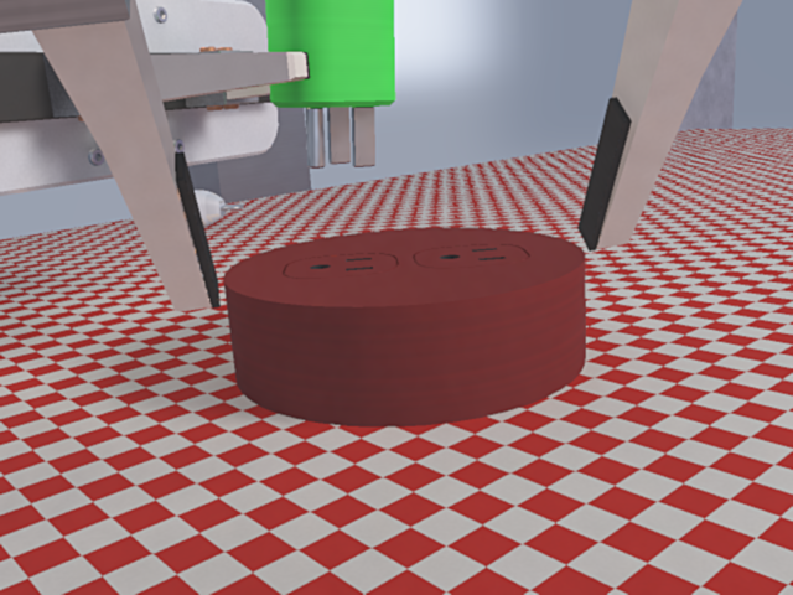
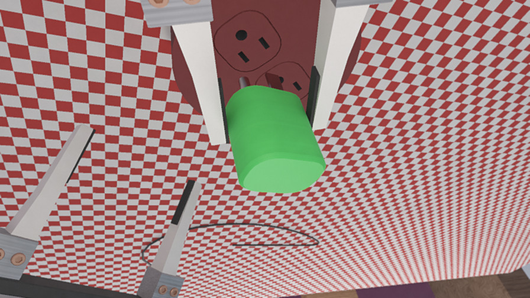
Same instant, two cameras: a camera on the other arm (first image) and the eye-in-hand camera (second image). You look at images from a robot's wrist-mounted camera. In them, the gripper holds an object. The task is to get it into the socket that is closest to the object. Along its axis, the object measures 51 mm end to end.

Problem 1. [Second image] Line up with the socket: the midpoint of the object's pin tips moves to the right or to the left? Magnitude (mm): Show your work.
Tip at [255, 82], socket at [248, 43]
Gap along the axis ≈ 27.9 mm
Pushed straight in, it lands at [245, 47]
Its miss has a component of 3.9 px to the left
Scale that way ≈ 2.0 px/mm
Offset = 3.9 / 2.0 = 2.0 mm
So: 2.0 mm right
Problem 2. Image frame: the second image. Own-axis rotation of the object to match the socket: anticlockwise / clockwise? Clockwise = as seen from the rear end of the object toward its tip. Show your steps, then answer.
Across its tip, its midline runs from [238, 78] to [270, 86]
Matched to the socket, that would run from [245, 72] to [264, 92]
So it's rolled about 31° anticlockwise
So: clockwise
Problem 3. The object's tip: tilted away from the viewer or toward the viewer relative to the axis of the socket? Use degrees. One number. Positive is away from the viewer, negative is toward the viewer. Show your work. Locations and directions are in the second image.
Tip at [255, 82]
50 mm back along its center line: [283, 173]
If it were straight, that would be at [279, 170]
The difference has a component of 3.9 px away from the viewer
At about 1.54 px/mm, that's 3.9 / 1.54 = 2.5 mm
Its rear end leans asin(2.5 / 50) = 3° that way, so its tip points toward the viewer
So: -3
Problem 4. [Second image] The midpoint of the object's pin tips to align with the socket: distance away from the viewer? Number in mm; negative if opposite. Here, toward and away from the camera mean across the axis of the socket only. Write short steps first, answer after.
The second image: tip at [255, 82], socket at [248, 43]
The first image: tip at [335, 166], socket at [340, 265]
Let g be the gap along the axis, d the offset away from the second image's camera, and s the offset to the right in the second image
s ≈ -2.0 mm
In the second image it looks 17.1 mm out along the axis: 0.56 g + 0.83 d + 0.01 s = 17.1
In the first image it looks 26.7 mm out along the axis: 0.98 g - 0.08 d + 0.19 s = 26.7
Solving: g = 27.8 mm, d = 1.9 mm
So: -1.9
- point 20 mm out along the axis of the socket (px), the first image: [334, 194]
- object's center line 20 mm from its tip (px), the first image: [333, 89]
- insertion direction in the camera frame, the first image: [0.06, 0.96, 0.26]
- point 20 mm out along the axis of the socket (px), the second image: [255, 67]
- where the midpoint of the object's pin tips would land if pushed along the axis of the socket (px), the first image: [344, 266]
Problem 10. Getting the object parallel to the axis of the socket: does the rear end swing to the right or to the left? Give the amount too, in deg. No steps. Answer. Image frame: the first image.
3 deg left
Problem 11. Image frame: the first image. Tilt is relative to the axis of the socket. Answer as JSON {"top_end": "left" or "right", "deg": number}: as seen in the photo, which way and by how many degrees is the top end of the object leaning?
{"top_end": "right", "deg": 3}
